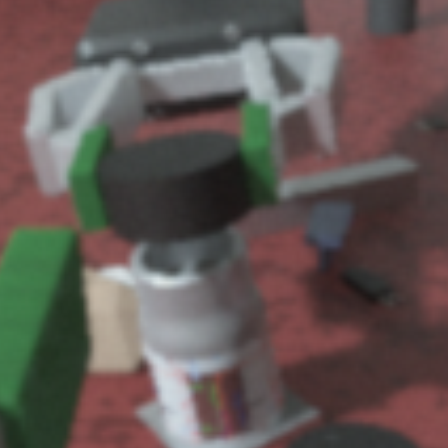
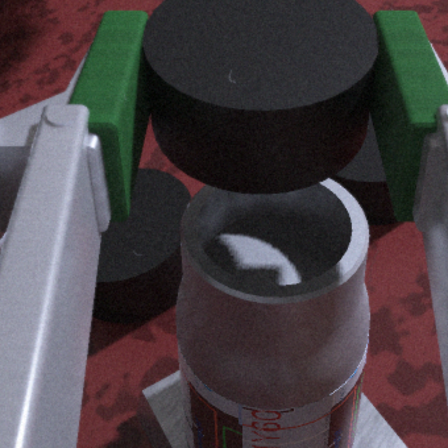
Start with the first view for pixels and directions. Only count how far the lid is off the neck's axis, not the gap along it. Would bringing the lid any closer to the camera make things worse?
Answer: Yes
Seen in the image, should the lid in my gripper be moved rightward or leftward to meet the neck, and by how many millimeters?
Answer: Leftward, 0.8 mm
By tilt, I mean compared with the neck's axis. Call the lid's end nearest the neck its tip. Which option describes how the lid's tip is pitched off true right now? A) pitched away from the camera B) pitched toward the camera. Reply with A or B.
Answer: B
